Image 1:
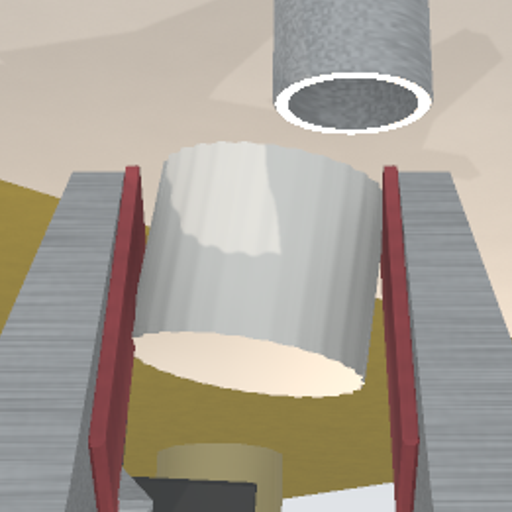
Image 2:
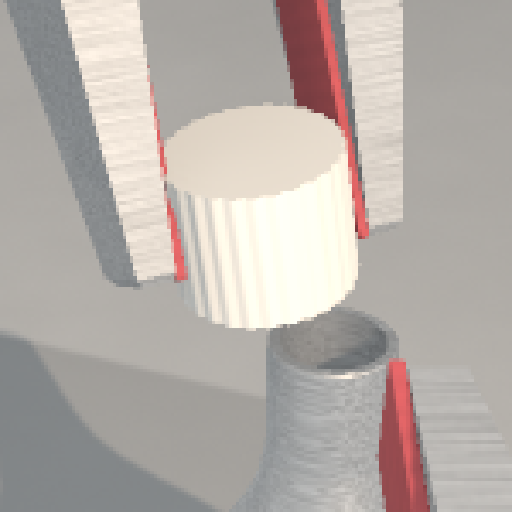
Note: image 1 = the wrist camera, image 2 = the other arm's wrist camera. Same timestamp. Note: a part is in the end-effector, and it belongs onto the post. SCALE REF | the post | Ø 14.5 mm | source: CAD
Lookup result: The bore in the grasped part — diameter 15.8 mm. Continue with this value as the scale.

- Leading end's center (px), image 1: (275, 186)
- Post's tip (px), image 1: (353, 104)
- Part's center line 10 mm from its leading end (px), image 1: (256, 299)
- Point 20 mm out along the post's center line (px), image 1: (357, 324)
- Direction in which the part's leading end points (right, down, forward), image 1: [0.14, -0.87, 0.46]
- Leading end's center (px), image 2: (268, 275)
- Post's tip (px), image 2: (333, 340)
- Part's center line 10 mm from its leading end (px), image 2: (257, 195)
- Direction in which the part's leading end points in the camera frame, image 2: [0.14, 0.87, 0.48]
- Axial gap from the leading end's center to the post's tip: 9 mm
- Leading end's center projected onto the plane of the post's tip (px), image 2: (267, 343)
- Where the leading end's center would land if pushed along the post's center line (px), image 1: (275, 94)
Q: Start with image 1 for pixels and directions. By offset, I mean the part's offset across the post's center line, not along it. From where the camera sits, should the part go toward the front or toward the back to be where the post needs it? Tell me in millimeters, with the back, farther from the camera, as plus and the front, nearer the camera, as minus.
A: +2 mm
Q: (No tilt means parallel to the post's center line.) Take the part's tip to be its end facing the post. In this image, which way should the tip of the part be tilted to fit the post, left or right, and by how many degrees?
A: Left, 9 degrees
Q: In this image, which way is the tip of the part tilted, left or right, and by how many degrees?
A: Right, 9 degrees
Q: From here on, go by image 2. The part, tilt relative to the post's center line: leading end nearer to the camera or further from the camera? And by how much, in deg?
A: 4° further
